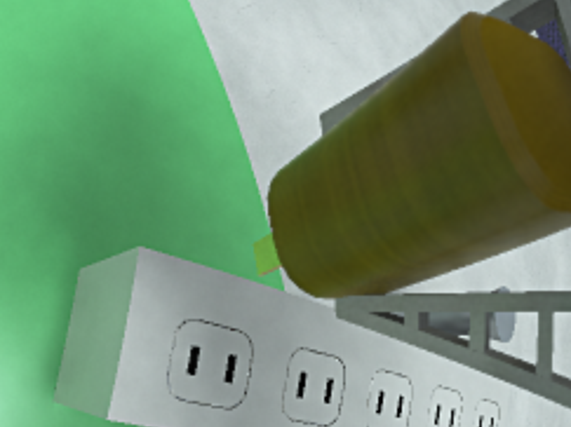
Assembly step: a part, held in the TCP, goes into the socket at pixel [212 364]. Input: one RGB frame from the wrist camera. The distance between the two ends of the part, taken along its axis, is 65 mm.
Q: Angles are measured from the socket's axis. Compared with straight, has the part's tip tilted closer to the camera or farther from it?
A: Farther from the camera.
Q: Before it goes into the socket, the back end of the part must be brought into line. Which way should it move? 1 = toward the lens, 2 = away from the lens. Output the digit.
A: 2
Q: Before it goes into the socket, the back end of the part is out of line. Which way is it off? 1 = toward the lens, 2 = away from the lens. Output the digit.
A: 1
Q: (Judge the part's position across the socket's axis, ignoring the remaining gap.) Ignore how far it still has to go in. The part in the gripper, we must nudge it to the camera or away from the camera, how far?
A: Away from the camera, 8 mm.
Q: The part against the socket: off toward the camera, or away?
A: toward the camera
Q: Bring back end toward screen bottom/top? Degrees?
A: Toward screen bottom, 7°
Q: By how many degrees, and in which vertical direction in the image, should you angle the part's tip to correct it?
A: 7° up
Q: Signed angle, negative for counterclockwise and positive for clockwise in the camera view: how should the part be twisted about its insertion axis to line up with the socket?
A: 15°
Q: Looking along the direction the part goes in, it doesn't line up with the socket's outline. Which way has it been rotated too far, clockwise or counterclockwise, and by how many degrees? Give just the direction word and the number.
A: counterclockwise 15
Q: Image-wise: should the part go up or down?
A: Down
